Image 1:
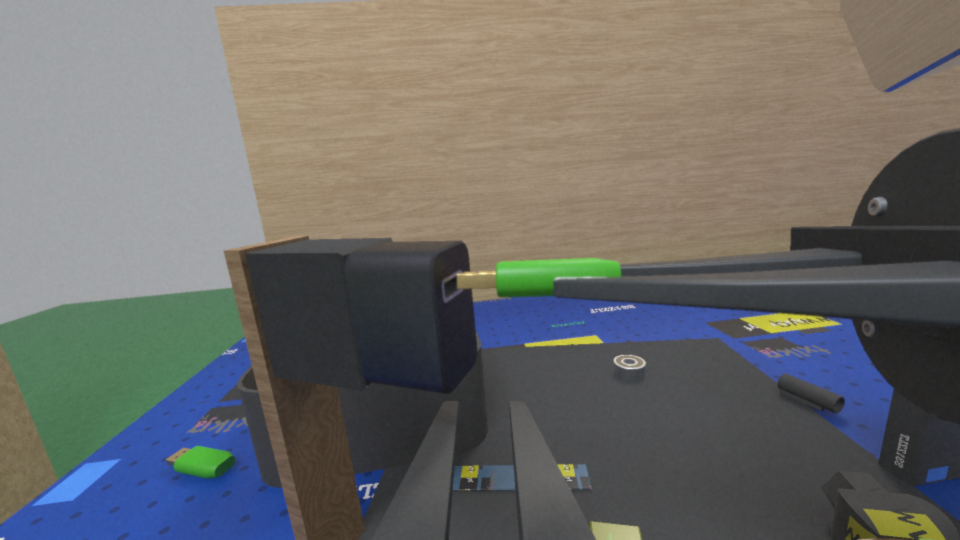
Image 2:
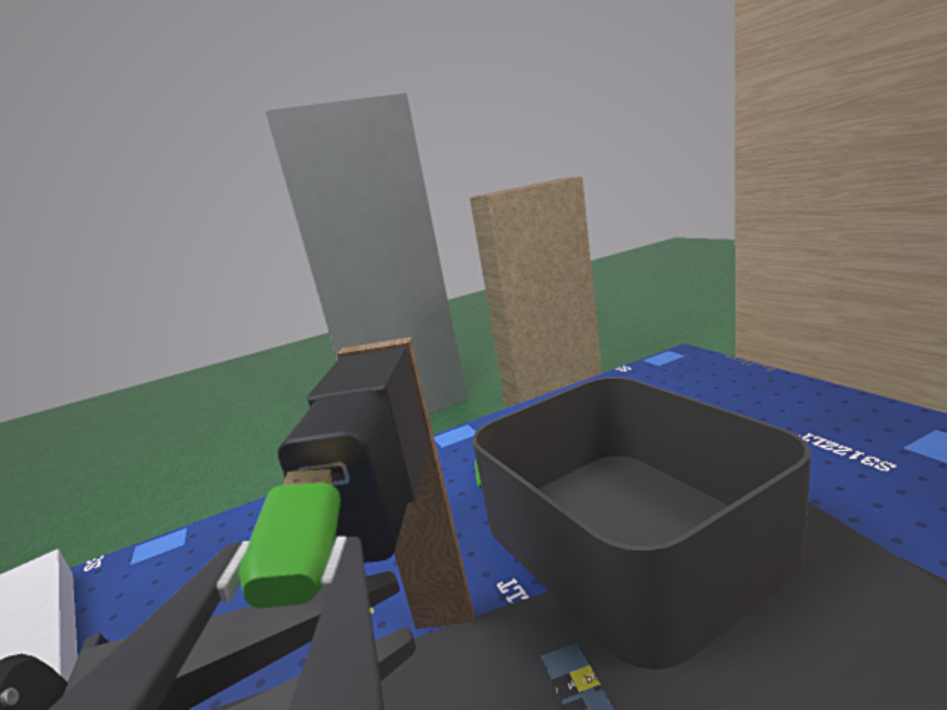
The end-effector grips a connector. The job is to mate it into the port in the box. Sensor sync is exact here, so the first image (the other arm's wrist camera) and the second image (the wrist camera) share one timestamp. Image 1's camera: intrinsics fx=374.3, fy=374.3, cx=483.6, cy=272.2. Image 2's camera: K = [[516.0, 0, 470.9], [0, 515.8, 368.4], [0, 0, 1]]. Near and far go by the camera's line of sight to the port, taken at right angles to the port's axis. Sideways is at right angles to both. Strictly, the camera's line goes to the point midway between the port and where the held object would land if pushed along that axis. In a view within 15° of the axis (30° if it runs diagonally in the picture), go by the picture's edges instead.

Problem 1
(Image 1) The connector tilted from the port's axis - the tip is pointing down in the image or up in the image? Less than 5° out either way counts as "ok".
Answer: ok
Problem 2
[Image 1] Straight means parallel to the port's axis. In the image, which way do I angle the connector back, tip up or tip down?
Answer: Tip up
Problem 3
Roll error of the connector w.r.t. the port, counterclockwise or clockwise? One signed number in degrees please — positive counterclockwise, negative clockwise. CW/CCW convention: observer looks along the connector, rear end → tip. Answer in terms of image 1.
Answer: -12
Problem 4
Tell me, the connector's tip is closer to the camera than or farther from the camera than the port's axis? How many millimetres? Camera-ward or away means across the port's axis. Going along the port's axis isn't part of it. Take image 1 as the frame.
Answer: closer, 2.8 mm
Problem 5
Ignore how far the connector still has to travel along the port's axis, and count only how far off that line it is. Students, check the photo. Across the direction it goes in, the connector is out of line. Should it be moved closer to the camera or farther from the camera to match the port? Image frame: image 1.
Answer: Farther
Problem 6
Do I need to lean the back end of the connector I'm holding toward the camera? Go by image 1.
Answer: Yes.
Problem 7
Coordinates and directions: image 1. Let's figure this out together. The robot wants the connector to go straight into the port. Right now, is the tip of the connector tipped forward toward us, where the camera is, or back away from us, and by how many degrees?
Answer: Forward toward us, 11 degrees.
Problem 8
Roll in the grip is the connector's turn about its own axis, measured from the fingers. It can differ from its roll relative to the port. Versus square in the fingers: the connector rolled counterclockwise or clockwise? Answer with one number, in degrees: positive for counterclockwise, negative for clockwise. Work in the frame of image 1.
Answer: -4
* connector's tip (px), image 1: (461, 280)
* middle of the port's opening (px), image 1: (453, 285)
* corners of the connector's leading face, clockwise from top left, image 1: (456, 274), (465, 272), (465, 285), (457, 289)
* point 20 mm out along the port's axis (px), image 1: (512, 287)
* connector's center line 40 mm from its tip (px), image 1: (594, 275)
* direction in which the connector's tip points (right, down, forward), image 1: [-0.98, 0.04, 0.17]
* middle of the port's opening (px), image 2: (323, 475)
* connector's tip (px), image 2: (309, 476)
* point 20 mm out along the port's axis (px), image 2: (299, 517)
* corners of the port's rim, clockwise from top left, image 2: (300, 470), (341, 465), (346, 480), (306, 485)
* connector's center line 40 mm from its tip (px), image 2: (285, 571)
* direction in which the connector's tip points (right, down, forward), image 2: [-0.16, -0.32, 0.93]
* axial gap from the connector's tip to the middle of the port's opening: 4.1 mm
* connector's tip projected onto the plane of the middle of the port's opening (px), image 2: (314, 469)
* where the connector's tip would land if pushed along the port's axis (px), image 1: (449, 280)
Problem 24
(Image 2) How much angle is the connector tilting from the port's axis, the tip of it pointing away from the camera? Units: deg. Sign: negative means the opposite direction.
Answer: 8
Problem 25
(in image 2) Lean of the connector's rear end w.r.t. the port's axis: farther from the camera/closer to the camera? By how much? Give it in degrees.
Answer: closer, 8°
